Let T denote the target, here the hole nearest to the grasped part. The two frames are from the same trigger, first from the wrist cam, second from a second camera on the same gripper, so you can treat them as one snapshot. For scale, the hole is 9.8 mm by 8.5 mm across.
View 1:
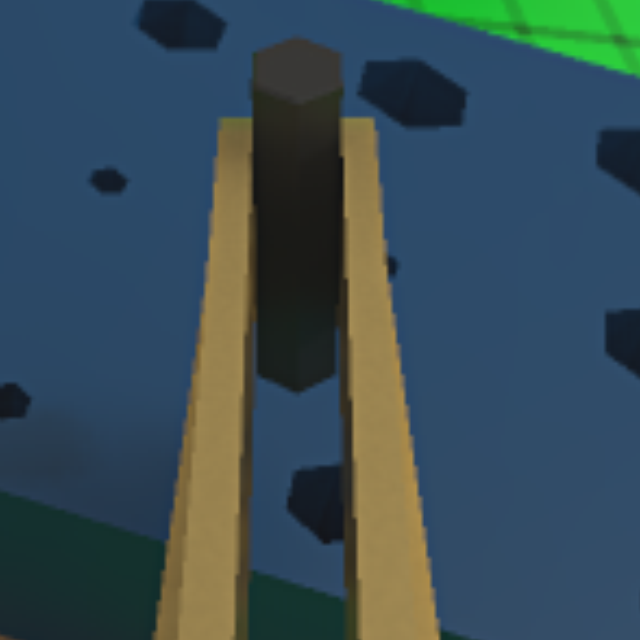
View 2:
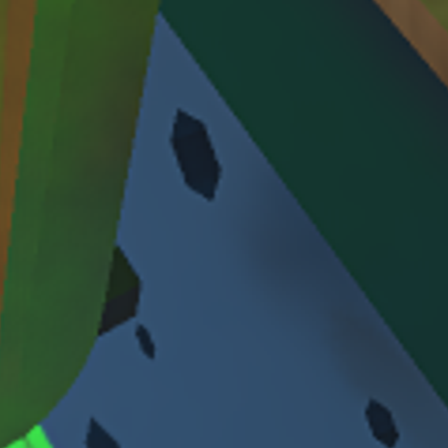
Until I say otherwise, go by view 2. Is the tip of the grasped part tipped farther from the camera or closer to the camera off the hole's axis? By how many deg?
12° farther
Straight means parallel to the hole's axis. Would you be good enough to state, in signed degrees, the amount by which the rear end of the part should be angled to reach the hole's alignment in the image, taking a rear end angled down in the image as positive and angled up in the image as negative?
-6°
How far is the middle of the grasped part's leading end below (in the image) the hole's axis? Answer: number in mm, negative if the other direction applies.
8.5
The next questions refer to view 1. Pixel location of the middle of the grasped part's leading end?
[297, 358]
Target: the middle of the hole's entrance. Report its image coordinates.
[332, 502]
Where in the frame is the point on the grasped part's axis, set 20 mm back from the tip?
[297, 209]
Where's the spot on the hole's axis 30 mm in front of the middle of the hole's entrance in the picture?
[413, 272]
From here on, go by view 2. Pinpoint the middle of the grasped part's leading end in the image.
[115, 276]
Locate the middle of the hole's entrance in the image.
[194, 155]
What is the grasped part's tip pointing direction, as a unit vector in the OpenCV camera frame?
[0.80, -0.43, 0.41]
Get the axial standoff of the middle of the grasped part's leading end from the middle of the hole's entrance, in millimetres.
12.0
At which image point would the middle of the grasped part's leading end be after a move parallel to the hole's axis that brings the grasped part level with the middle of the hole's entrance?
[223, 236]
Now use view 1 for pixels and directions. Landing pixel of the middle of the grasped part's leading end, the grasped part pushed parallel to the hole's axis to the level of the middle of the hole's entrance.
[269, 445]
